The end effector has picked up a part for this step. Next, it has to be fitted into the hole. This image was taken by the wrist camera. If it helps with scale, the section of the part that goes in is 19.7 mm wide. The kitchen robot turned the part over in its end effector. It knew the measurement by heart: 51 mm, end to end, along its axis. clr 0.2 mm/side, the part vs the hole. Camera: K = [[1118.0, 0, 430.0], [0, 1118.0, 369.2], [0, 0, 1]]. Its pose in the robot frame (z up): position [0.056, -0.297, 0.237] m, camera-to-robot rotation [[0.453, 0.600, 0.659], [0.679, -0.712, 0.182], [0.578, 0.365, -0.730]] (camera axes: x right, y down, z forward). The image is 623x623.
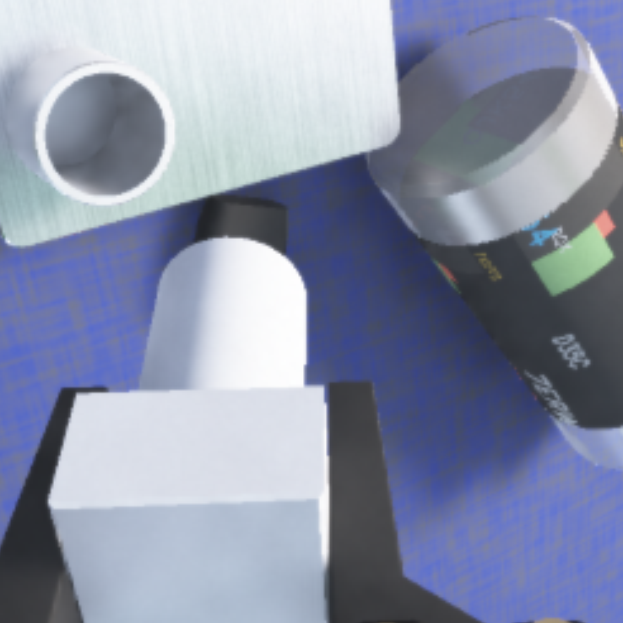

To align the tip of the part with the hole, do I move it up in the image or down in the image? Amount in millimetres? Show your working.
Tip at [232, 299], hole at [107, 135]
Gap along the axis ≈ 46.2 mm
Pushed straight in, it lands at [106, 210]
Its miss has a component of 73.2 px down in the image
Scale that way ≈ 6.02 px/mm
Offset = 73.2 / 6.02 = 12.2 mm
=> 12.2 mm up
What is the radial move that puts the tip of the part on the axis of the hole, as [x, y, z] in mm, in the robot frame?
[-9.2, 8.2, 0.0]
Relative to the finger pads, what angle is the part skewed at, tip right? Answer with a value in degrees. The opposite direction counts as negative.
0
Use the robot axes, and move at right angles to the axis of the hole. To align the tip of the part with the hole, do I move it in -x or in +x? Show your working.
Move right ≈ 1.7 mm, along [0.55, 0.83, 0.00]
Move down in the image ≈ -12.2 mm, along [0.83, -0.55, 0.00]
x: 1.7 × 0.55 + -12.2 × 0.83 = -9.2 mm
=> -x
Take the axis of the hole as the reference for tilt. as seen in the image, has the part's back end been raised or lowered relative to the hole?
it's been lowered.
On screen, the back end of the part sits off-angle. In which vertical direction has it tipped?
Down
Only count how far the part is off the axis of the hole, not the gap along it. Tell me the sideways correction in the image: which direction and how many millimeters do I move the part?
Right, 1.7 mm
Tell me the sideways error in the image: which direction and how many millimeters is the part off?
Left, 1.7 mm
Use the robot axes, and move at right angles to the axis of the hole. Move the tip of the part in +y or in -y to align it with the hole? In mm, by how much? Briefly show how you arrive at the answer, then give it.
Move right ≈ 1.7 mm, along [0.55, 0.83, 0.00]
Move down in the image ≈ -12.2 mm, along [0.83, -0.55, 0.00]
y: 1.7 × 0.83 + -12.2 × -0.55 = 8.1 mm
=> 8.1 mm +y
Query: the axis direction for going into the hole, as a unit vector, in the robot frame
[0.00, 0.00, -1.00]
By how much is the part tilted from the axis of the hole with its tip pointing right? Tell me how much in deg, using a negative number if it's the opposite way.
30
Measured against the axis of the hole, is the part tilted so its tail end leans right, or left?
Left
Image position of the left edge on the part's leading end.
[158, 294]
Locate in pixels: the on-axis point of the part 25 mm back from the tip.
[219, 421]
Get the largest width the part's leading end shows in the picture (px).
148
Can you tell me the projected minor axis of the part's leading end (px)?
118
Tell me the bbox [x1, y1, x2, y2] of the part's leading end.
[158, 237, 305, 356]
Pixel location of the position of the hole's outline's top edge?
[99, 72]
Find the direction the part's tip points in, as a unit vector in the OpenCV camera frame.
[-0.08, -0.62, 0.78]
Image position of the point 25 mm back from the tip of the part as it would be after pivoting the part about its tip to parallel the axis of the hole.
[327, 366]
